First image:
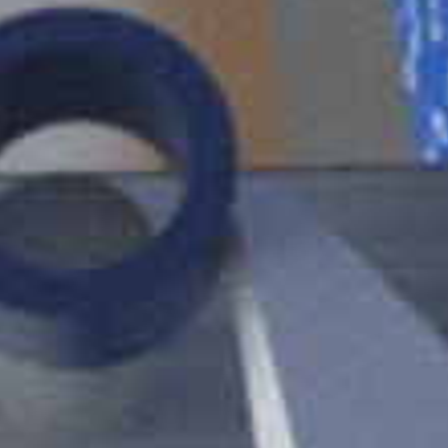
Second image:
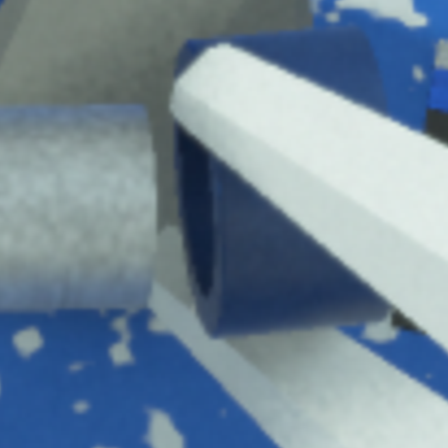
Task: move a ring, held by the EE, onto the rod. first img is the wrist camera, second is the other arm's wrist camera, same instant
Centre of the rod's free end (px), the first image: x=61, y=265
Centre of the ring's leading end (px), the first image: x=77, y=223
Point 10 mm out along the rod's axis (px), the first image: x=59, y=234
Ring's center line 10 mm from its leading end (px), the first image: x=71, y=182
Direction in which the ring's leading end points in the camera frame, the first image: [0.04, 0.38, 0.92]
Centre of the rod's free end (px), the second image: x=142, y=206
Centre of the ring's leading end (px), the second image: x=196, y=190
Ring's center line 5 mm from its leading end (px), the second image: x=249, y=185
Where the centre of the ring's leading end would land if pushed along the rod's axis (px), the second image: x=139, y=191
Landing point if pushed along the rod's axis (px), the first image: x=78, y=239

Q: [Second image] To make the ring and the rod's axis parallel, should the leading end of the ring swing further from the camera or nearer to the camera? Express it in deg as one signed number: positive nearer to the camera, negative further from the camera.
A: 0.2

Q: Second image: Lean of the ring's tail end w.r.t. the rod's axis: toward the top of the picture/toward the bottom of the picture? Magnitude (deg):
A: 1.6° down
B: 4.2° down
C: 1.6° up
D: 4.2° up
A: D

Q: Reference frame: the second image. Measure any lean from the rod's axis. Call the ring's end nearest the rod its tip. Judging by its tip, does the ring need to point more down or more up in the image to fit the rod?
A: up

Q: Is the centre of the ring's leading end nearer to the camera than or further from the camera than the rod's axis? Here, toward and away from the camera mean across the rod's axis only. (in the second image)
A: Further

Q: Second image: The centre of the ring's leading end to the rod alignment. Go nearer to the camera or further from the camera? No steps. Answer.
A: Nearer

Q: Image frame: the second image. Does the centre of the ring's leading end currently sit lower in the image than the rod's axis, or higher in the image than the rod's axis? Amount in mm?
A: 1 mm higher

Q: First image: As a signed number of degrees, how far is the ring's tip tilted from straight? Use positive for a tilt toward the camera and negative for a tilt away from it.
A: +3.7°

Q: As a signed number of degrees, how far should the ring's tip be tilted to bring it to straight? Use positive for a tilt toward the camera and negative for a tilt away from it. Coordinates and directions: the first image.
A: -3.7°

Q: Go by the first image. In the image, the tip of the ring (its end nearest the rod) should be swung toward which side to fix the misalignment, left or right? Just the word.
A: left
